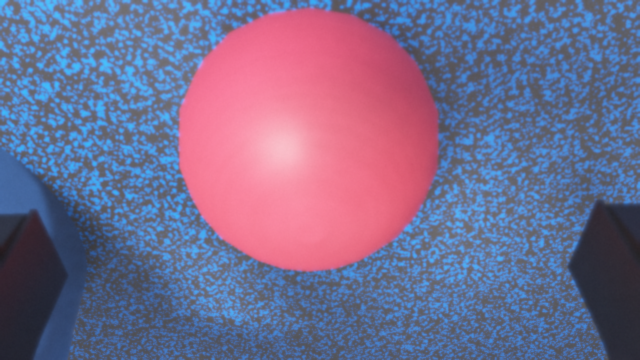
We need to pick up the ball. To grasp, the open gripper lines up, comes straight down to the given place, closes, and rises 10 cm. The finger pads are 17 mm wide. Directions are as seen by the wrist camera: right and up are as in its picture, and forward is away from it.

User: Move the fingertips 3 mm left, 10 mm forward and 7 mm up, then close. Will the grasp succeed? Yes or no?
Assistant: No

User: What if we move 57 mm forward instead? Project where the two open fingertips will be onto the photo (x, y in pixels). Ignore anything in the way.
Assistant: (155, 219) and (481, 213)
